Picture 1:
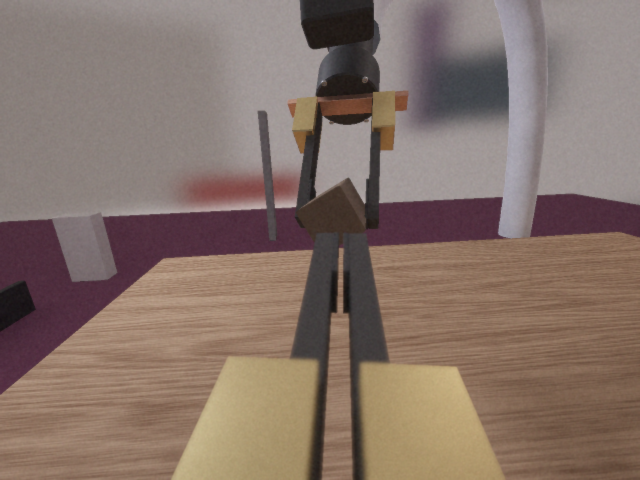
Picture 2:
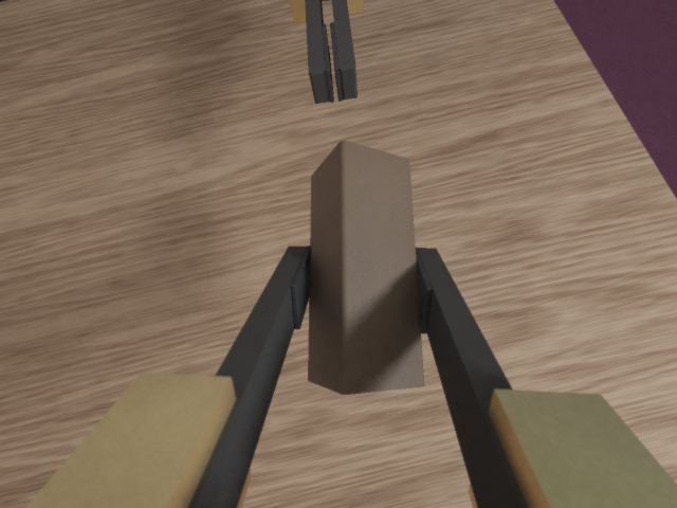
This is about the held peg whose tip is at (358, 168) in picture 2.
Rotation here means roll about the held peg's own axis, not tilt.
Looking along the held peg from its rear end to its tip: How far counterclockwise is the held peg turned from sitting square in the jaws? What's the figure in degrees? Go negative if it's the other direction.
-29.8
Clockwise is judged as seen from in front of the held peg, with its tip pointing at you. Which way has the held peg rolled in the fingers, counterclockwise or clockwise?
Counterclockwise
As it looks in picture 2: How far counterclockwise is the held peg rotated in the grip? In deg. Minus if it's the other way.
-29.8
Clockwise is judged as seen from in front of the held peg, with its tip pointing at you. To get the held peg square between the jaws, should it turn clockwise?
Yes
